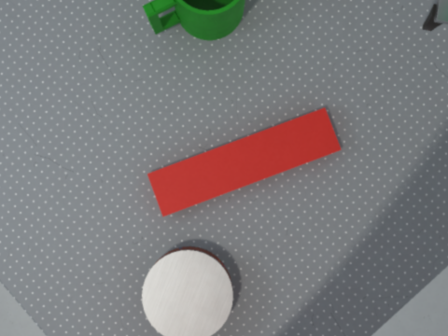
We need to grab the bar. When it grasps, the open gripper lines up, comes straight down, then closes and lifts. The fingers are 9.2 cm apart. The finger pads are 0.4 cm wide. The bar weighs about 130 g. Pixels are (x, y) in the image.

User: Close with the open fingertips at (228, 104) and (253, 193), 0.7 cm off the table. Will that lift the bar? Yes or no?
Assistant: Yes
